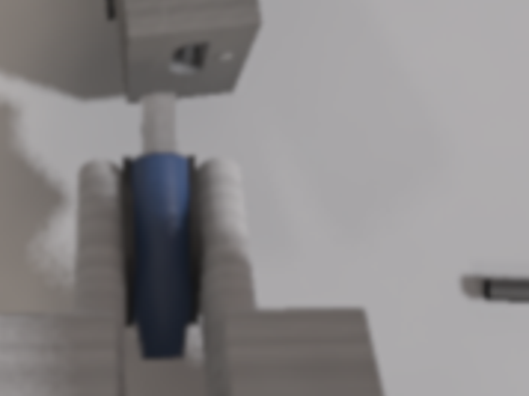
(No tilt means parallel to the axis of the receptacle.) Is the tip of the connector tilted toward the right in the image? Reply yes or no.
yes
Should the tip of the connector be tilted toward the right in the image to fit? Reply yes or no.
no
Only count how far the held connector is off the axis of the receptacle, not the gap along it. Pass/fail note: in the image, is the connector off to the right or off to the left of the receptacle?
Off to the left
